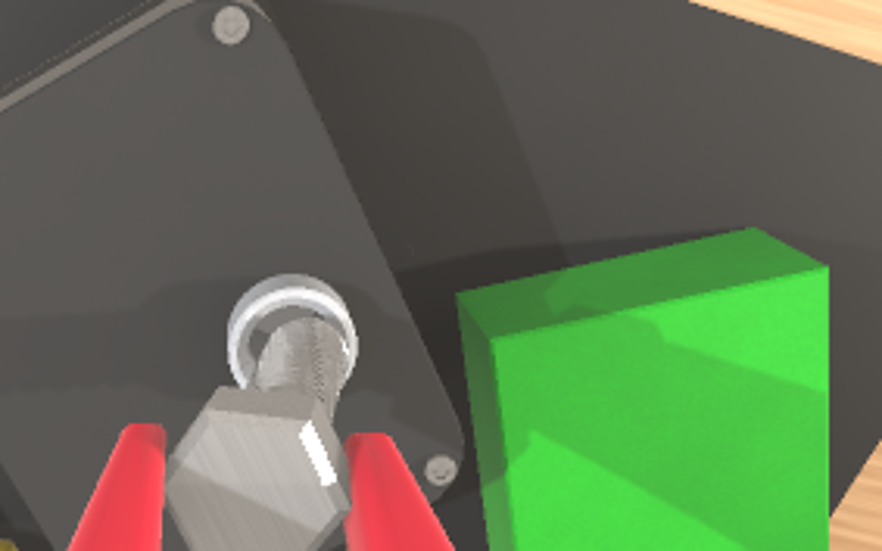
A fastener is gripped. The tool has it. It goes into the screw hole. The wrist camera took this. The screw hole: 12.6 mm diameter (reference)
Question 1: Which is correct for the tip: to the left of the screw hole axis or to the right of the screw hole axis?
Right
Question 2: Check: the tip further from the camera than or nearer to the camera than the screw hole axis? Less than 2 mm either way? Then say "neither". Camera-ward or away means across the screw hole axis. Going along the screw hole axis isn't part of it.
neither
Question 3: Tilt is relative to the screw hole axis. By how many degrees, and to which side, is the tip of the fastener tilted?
11.5° to the right
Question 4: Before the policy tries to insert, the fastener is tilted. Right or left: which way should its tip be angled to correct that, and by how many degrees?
Left, 11.5 degrees
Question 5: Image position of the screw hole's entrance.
(292, 351)
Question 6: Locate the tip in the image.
(307, 356)
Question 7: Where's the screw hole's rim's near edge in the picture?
(282, 310)
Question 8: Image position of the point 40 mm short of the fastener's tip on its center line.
(262, 466)
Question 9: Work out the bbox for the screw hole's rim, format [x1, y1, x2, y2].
[248, 308, 337, 392]
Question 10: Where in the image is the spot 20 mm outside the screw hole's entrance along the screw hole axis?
(303, 399)
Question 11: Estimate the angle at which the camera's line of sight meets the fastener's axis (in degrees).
19.3 deg
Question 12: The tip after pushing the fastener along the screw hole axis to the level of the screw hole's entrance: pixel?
(305, 352)
